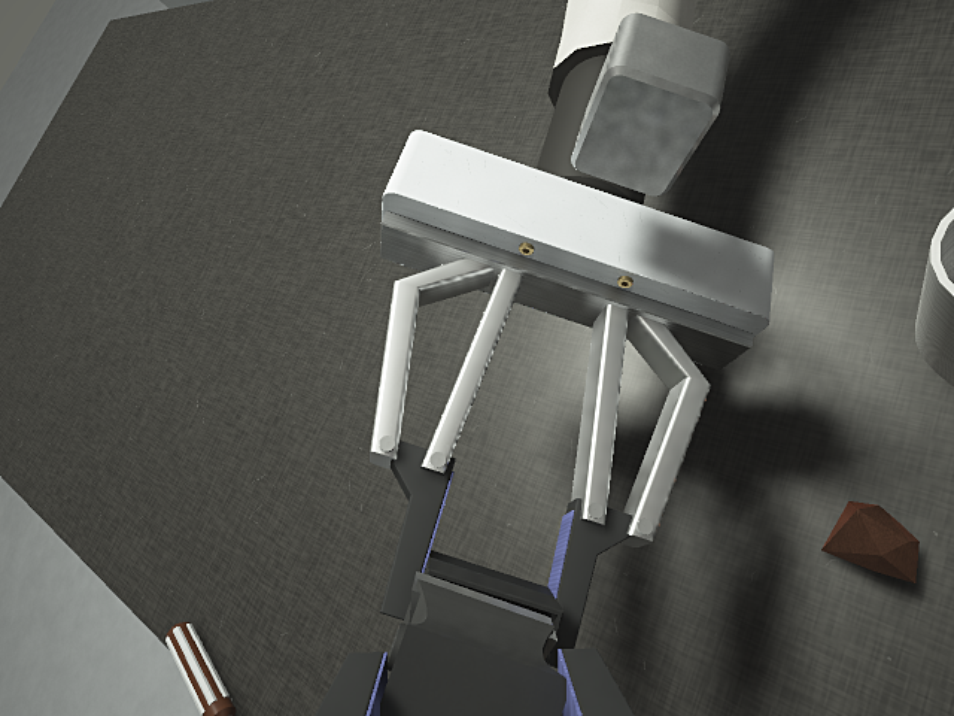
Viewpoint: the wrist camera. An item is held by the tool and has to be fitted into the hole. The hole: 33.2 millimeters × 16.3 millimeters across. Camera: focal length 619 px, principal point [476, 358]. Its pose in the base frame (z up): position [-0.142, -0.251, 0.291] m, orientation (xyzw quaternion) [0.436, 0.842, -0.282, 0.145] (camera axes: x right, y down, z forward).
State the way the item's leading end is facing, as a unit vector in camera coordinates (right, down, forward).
[-0.01, 0.00, 1.00]

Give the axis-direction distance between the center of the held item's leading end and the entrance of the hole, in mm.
9.6

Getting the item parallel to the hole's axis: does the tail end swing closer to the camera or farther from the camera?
Closer

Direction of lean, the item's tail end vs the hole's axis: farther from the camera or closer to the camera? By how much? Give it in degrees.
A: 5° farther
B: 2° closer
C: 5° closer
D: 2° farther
A

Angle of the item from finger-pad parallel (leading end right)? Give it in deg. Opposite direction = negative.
0

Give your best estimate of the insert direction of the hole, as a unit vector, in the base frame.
[0.11, -0.60, -0.80]

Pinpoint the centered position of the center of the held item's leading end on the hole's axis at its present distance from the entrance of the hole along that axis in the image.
[488, 641]

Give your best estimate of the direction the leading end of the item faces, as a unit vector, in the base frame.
[0.01, -0.61, -0.79]

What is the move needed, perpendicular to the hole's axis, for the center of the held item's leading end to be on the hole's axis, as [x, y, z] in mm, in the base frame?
[1.0, 4.2, -3.0]

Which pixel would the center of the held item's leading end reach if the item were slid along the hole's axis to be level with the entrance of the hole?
[470, 612]

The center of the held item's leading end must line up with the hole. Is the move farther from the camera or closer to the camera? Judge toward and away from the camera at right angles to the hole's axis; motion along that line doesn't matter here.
Farther

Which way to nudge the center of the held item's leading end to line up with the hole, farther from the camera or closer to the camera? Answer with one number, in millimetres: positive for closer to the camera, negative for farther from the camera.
-4.5

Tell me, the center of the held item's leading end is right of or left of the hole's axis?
Left

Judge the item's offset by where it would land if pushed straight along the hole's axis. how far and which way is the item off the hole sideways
2.9 mm left

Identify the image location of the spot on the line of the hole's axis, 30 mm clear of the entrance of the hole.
[496, 678]

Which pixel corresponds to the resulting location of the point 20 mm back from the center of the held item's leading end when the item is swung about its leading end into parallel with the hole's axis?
[477, 658]

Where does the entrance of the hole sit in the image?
[484, 627]

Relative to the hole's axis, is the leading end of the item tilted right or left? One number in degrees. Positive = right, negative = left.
4

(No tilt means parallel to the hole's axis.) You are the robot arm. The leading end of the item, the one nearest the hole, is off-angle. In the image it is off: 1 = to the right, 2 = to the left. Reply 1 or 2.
1

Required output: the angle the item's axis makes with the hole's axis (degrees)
6
